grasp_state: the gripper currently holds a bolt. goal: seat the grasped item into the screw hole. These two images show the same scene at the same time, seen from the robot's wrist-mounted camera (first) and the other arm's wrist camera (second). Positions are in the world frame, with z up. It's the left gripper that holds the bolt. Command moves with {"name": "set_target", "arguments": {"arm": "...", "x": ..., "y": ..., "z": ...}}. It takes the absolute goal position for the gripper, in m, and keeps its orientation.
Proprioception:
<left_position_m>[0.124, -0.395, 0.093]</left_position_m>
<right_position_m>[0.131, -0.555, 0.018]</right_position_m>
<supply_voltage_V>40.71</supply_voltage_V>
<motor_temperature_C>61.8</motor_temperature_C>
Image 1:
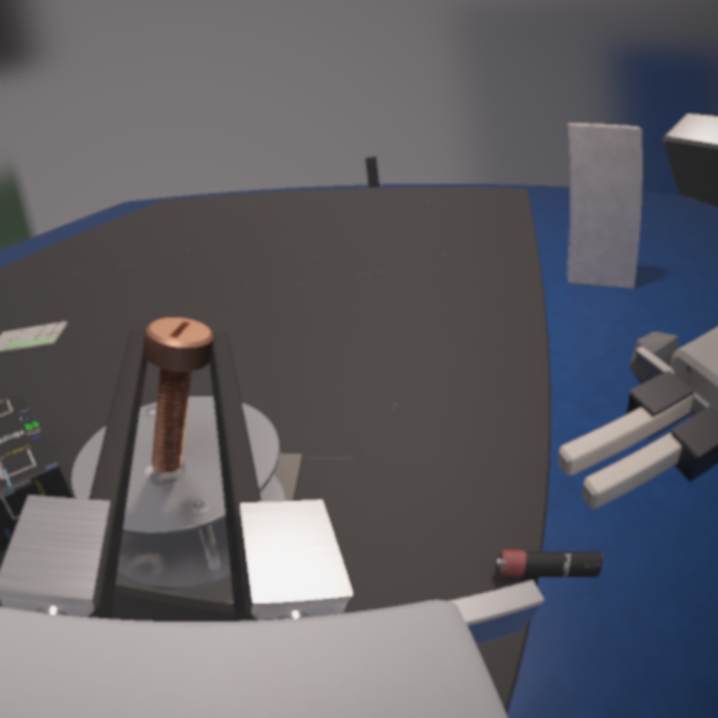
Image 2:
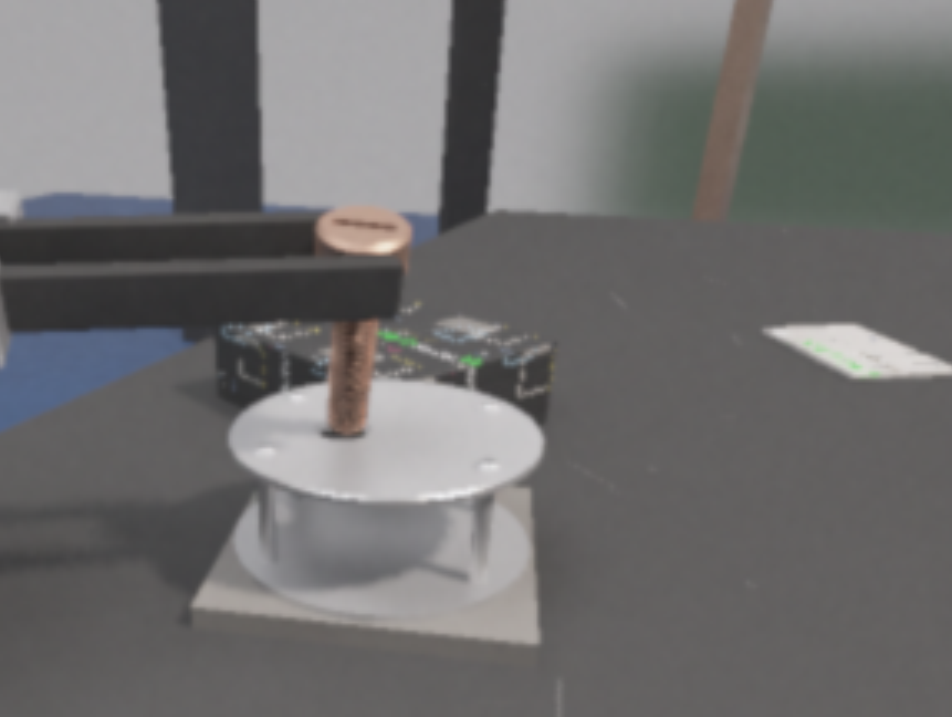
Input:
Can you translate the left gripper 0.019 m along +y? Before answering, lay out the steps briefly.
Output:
Now at [0.124, -0.395, 0.093]
Move by [0.000, 0.019, 0.000]
x: 0.124 + 0.000 = 0.124
y: -0.395 + 0.019 = -0.376
z: 0.093 + 0.000 = 0.093
Answer: {"name": "set_target", "arguments": {"arm": "left", "x": 0.124, "y": -0.376, "z": 0.093}}
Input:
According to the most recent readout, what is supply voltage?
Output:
40.71 V
